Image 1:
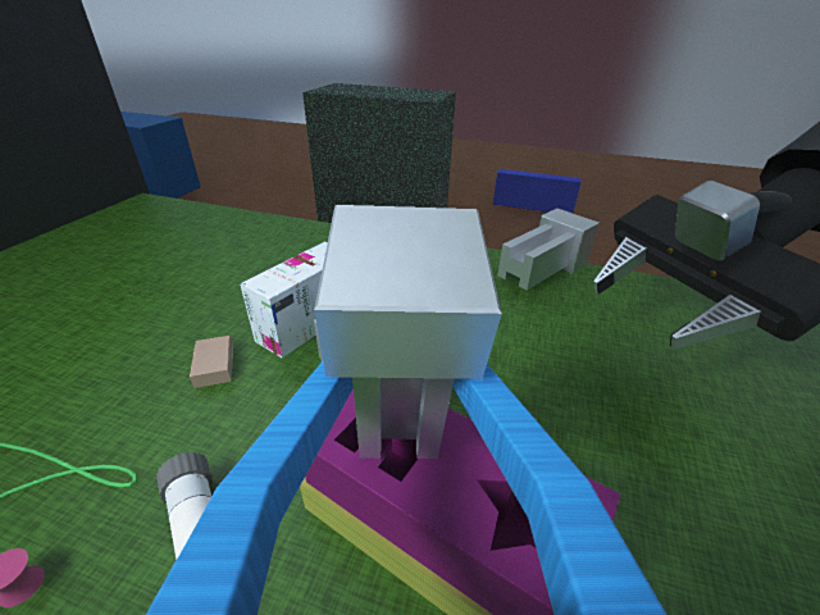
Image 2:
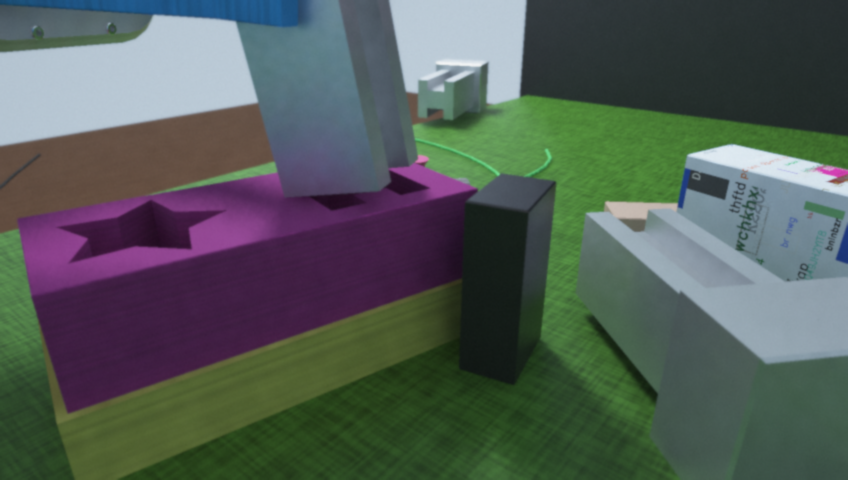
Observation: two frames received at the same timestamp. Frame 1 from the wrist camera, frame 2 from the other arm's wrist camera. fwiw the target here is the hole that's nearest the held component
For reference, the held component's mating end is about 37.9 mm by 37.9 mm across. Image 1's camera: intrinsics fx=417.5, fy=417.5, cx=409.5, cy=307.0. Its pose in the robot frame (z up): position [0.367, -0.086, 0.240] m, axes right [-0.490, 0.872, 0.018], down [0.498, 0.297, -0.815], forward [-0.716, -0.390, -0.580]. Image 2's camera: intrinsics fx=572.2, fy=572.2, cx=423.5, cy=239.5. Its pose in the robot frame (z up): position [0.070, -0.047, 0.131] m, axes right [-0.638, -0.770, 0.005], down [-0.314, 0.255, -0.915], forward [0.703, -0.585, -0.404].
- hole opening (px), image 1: (390, 431)
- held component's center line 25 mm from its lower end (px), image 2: (339, 110)

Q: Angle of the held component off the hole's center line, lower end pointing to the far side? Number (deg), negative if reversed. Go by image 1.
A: 11

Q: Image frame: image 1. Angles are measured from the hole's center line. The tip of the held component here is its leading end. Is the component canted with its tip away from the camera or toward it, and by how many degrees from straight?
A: Tip away from the camera, 11°
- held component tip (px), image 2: (354, 177)

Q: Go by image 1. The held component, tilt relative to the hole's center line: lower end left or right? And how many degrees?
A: 1° left
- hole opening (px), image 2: (355, 183)
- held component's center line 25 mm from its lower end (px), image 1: (400, 397)
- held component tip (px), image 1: (398, 423)
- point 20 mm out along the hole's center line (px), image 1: (390, 405)
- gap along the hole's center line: 4.0 mm
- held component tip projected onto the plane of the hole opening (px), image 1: (398, 428)
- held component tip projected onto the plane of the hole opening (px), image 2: (354, 187)

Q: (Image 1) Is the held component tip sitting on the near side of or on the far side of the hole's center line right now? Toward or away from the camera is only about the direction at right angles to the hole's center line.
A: far side

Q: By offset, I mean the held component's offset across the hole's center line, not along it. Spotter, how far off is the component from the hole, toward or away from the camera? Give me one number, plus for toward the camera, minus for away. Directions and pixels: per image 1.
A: -1.8 mm
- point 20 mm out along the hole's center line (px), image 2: (353, 132)

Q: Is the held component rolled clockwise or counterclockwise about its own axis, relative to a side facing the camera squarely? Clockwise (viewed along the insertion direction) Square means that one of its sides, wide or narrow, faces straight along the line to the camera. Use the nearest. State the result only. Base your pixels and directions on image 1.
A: counterclockwise

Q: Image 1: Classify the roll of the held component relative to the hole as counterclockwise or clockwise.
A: counterclockwise

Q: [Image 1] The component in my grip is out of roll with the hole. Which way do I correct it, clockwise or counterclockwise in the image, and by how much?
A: Clockwise, by 35°.

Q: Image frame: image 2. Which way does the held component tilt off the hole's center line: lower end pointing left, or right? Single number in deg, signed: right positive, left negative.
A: 10

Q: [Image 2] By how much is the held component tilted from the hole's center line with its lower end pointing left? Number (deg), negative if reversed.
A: -10
